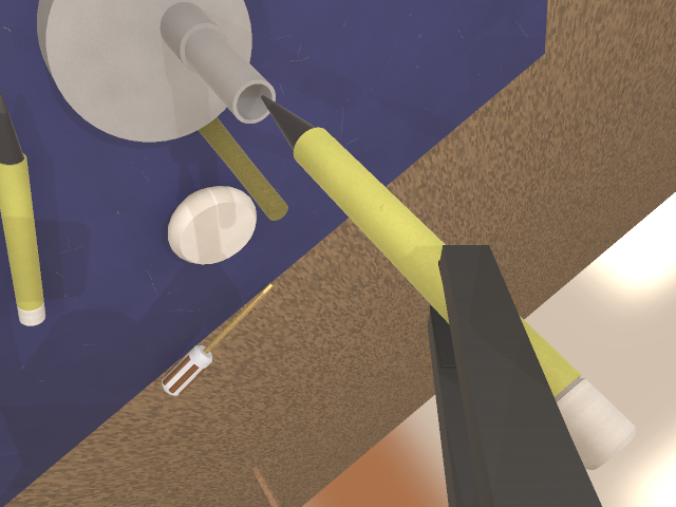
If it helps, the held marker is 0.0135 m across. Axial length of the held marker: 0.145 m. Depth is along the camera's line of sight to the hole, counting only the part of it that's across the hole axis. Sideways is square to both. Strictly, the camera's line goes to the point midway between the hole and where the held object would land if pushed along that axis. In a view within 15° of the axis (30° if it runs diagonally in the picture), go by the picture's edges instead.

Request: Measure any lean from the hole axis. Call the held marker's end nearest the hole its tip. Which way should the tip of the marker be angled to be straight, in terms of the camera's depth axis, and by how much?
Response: Away from the camera, 2°
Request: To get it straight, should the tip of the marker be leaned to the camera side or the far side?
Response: Lean it 2° to the far side.
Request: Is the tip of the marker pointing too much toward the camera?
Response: Yes
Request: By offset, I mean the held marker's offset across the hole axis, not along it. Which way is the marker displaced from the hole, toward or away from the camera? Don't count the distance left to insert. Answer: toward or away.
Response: toward
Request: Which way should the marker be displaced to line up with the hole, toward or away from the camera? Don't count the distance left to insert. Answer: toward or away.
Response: away
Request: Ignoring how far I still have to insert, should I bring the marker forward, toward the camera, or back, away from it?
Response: I should bring it back.
